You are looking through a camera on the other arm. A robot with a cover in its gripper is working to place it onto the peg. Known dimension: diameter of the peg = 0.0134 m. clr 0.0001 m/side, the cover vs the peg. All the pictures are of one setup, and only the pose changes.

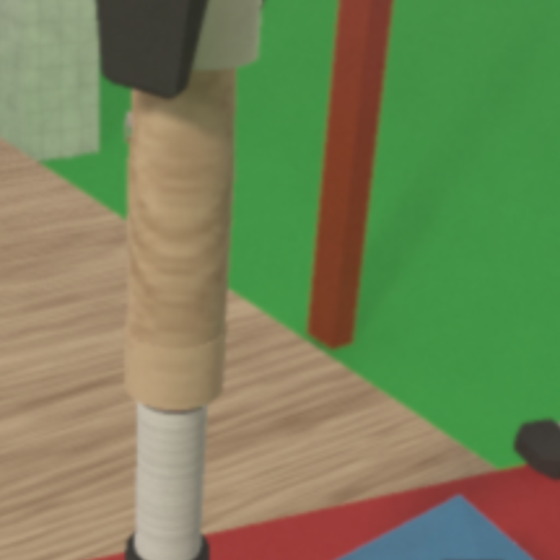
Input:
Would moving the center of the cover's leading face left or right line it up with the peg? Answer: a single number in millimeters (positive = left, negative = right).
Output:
0.0

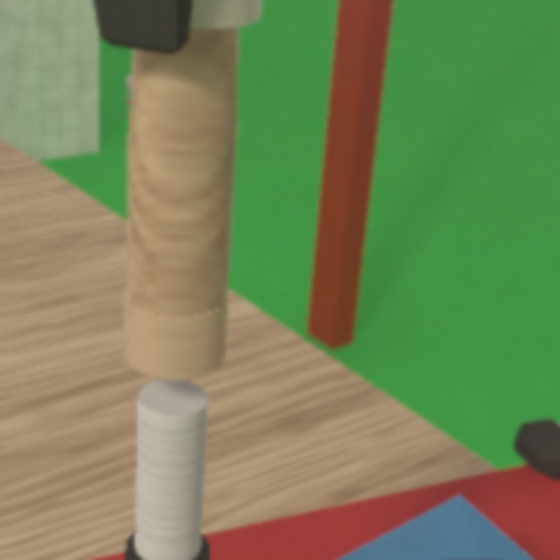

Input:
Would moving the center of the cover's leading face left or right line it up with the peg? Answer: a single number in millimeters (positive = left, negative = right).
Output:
0.0

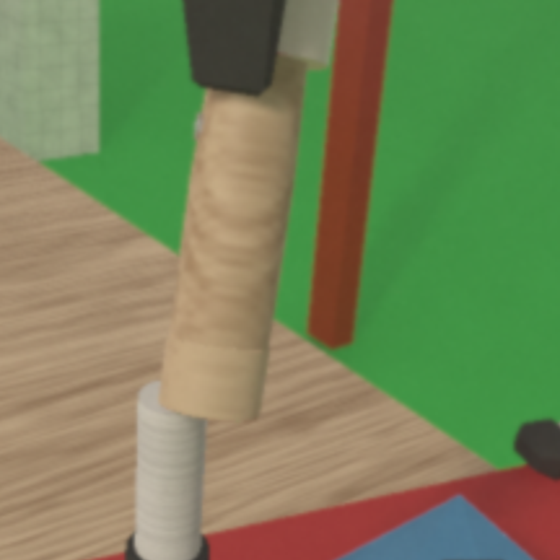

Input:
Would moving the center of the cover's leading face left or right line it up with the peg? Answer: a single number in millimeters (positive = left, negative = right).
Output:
6.8

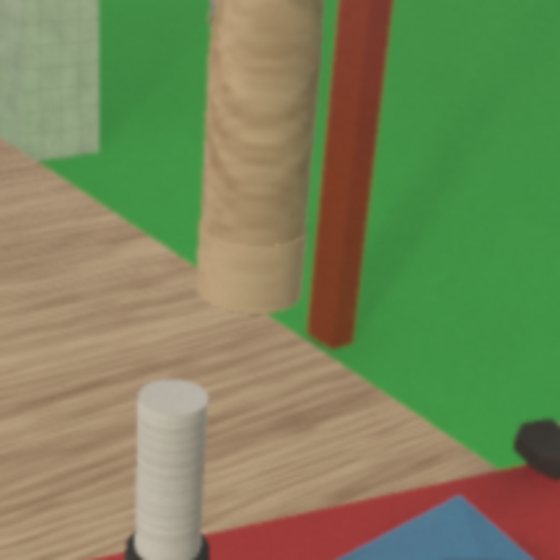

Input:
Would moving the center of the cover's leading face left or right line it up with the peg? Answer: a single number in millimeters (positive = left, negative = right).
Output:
13.1

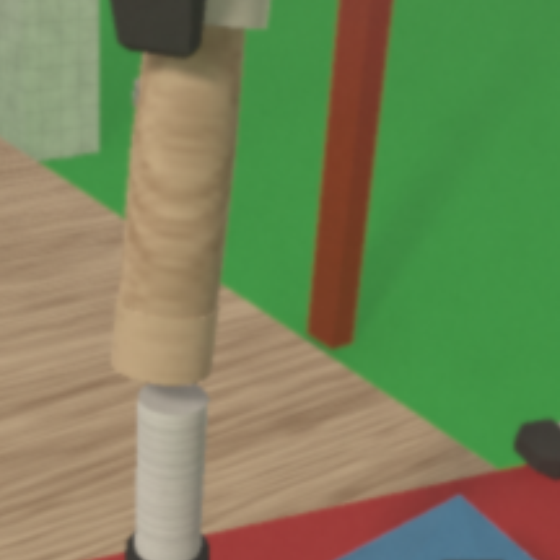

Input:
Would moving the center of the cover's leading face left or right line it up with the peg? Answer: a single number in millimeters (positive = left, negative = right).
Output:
-2.5

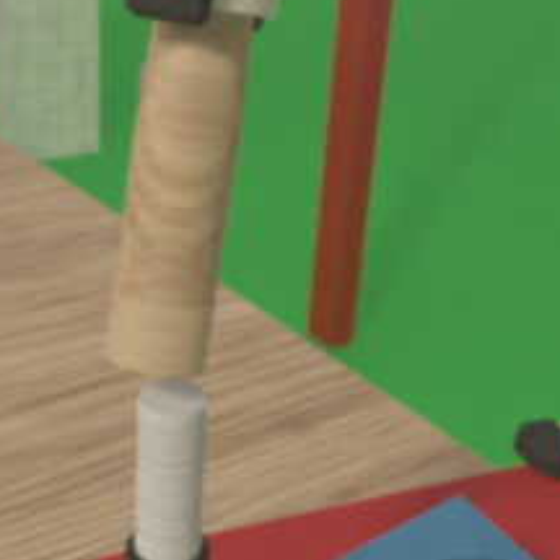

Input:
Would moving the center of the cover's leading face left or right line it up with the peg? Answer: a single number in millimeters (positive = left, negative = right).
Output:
-3.7
